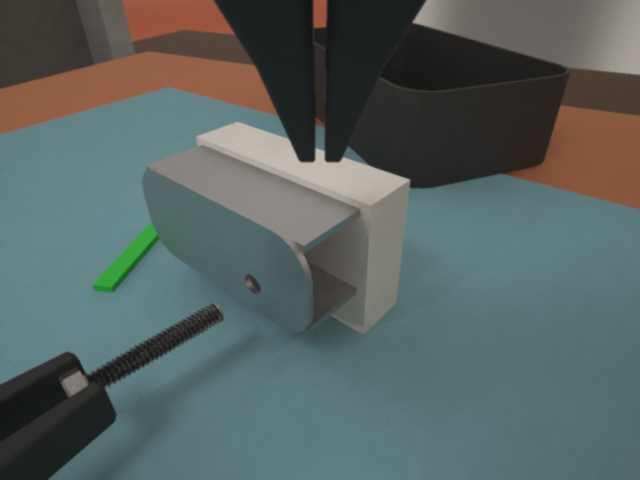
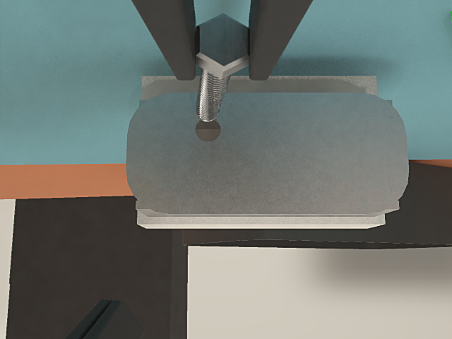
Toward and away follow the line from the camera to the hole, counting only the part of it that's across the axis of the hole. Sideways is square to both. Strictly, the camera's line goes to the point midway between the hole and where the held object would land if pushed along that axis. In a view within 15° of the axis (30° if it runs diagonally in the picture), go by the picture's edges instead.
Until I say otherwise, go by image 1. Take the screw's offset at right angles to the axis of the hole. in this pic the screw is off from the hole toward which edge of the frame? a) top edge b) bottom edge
b
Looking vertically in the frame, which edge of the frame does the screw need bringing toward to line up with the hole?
The top edge
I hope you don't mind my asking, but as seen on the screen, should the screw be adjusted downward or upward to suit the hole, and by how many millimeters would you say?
Upward, 1.2 mm
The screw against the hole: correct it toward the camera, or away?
toward the camera
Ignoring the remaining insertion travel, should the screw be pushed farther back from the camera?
No.
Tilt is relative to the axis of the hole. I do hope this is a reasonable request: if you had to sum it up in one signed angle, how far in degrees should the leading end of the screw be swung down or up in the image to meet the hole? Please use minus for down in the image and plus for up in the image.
+4°
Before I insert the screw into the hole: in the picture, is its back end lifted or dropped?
Lifted
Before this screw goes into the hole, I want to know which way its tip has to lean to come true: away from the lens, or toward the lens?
Away from the lens
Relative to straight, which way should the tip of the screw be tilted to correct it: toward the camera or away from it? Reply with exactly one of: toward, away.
away
